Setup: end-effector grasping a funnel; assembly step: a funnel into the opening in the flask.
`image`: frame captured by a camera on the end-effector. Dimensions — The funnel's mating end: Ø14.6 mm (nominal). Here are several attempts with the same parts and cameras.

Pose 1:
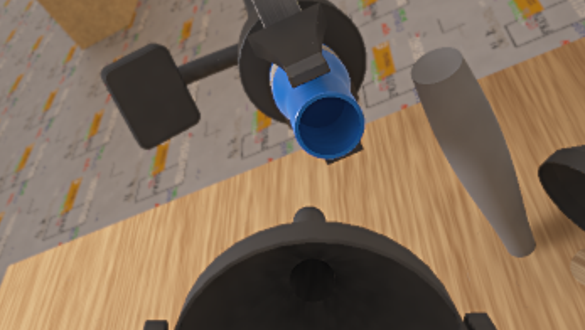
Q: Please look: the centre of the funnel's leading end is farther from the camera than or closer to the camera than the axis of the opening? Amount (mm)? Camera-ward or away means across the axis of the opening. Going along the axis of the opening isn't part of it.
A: 20.4 mm farther
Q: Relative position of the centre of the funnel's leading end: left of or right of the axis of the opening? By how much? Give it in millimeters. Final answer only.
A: 18.5 mm left
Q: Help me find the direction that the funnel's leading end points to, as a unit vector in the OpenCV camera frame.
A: [0.07, -0.21, 0.97]

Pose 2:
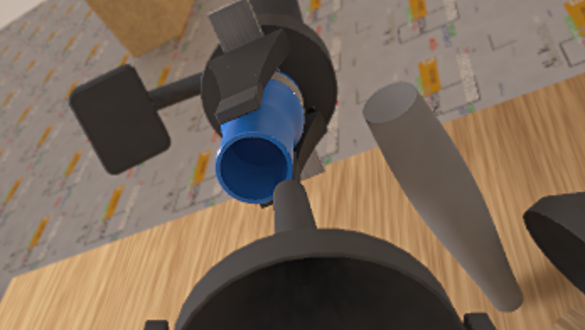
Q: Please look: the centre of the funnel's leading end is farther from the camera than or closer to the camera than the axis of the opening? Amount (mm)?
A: 7.6 mm farther
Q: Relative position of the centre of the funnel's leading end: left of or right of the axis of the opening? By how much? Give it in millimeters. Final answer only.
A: 13.4 mm right
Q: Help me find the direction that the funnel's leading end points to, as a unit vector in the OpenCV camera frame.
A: [0.00, -0.33, 0.94]

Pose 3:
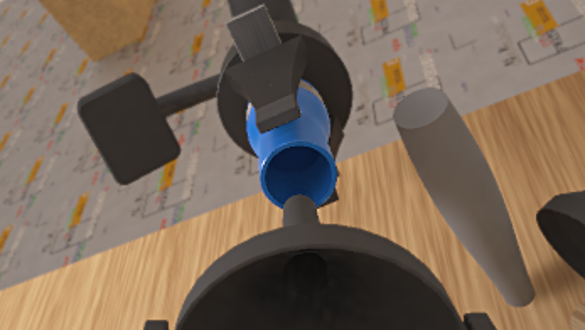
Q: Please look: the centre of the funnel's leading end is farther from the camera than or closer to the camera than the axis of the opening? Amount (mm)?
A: 10.6 mm farther
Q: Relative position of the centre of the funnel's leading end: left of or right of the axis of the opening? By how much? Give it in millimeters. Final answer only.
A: 1.9 mm left
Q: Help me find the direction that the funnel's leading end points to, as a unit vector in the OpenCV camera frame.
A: [0.04, -0.26, 0.96]

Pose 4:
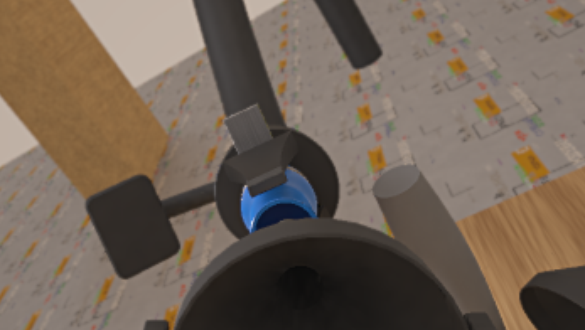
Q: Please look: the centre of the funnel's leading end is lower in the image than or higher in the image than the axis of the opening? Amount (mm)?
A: 4.0 mm higher
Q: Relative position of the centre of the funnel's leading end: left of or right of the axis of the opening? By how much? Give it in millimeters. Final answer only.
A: 0.0 mm
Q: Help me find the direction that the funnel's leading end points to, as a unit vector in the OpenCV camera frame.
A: [-0.01, -0.16, 0.99]

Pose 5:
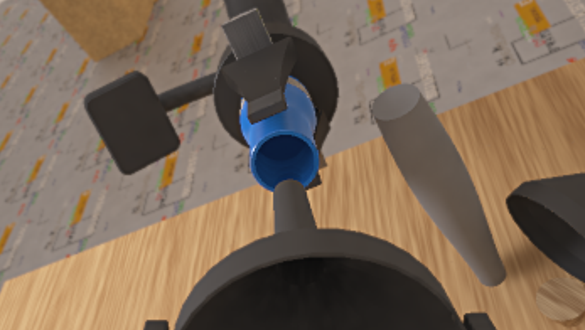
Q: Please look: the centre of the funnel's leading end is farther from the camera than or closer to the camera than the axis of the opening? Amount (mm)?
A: 0.0 mm
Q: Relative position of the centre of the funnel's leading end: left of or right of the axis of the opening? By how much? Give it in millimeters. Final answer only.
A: 0.0 mm
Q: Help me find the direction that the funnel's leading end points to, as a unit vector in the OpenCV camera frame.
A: [0.00, -0.33, 0.94]
